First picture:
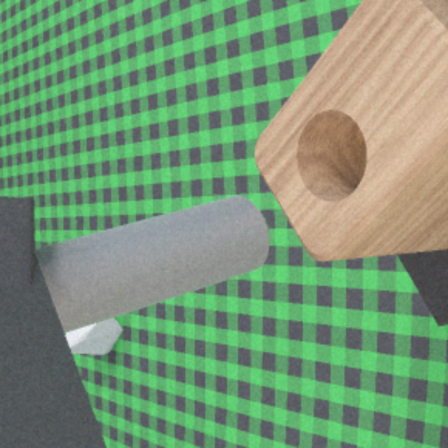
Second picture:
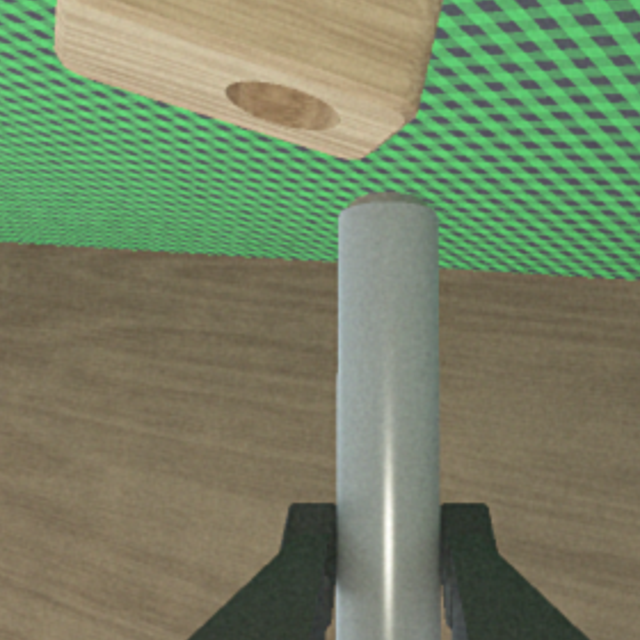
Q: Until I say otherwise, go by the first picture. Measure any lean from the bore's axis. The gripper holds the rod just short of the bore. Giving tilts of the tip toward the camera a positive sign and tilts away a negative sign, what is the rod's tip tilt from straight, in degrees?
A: +5°
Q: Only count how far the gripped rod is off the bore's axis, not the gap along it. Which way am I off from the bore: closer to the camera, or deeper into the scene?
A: Deeper into the scene.
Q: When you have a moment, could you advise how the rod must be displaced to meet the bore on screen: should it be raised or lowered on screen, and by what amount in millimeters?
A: Raised, 13.4 mm
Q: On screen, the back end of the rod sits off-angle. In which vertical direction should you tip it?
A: Up
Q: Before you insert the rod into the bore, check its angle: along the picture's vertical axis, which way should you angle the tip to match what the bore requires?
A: Down
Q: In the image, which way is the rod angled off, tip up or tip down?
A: Tip up
